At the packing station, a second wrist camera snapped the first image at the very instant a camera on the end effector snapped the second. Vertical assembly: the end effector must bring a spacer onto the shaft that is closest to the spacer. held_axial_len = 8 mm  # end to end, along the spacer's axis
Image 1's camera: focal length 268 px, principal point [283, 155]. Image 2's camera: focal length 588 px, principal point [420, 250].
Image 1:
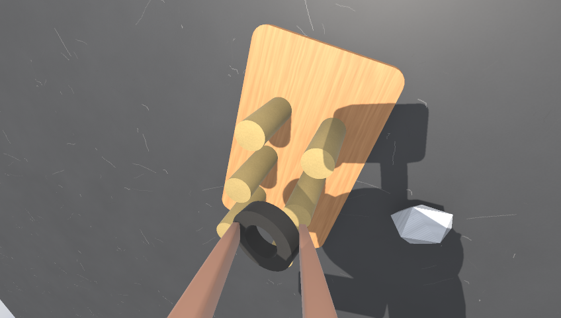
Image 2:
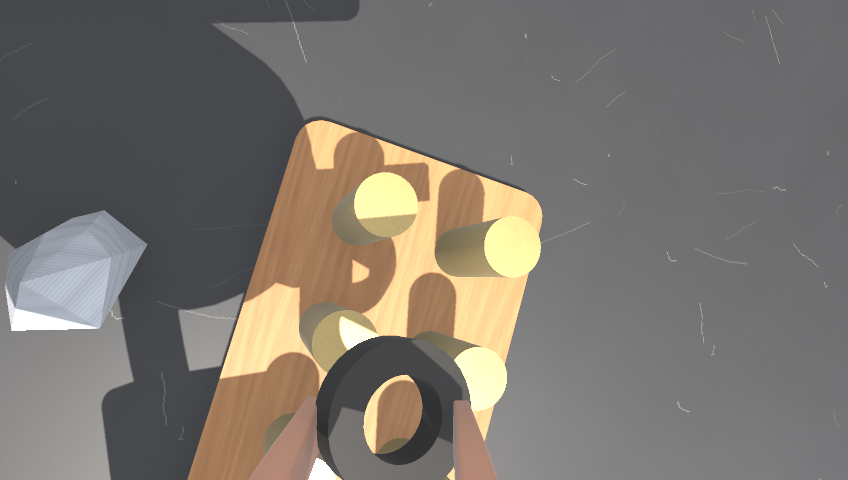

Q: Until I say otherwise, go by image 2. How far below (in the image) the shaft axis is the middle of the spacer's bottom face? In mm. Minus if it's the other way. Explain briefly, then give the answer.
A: Leading end at [385, 411], shaft at [345, 343]
Gap along the axis ≈ 25.1 mm
Pushed straight on, it lands at [364, 388]
Its miss has a component of 45.6 px toward the bottom of the picture
Scale that way ≈ 4.07 px/mm
Offset = 45.6 / 4.07 = 11.2 mm
So: 11.2

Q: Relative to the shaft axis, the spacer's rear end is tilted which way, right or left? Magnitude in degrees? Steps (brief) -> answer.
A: Leading end at [385, 411]
10 mm back along its center line: [408, 421]
If it were straight, that would be at [397, 422]
The difference has a component of 11.7 px right
At about 5.09 px/mm, that's 11.7 / 5.09 = 2.3 mm
Its rear end leans asin(2.3 / 10) = 13° that way, so its leading end points left
So: right, 13°

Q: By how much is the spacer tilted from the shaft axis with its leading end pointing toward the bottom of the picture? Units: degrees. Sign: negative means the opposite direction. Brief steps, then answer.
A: Leading end at [385, 411]
10 mm back along its center line: [408, 421]
If it were straight, that would be at [397, 422]
The difference has a component of 0.5 px toward the top of the picture
At about 5.29 px/mm, that's 0.5 / 5.29 = 0.1 mm
Its rear end leans asin(0.1 / 10) = 1° that way, so its leading end points toward the bottom of the picture
So: 1

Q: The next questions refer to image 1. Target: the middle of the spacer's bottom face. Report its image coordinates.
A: [271, 230]

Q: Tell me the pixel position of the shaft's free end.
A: [296, 217]

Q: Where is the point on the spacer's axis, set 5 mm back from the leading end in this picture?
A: [264, 237]

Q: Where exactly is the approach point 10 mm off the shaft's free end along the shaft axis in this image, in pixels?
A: [290, 229]

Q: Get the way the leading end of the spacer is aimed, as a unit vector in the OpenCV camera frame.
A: [0.52, -0.40, 0.75]

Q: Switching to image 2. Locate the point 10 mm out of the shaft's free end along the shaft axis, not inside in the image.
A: [352, 348]

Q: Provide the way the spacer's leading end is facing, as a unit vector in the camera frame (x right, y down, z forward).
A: [-0.48, 0.04, 0.87]

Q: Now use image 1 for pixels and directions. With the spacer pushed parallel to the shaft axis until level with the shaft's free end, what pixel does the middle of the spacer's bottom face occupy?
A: [287, 198]
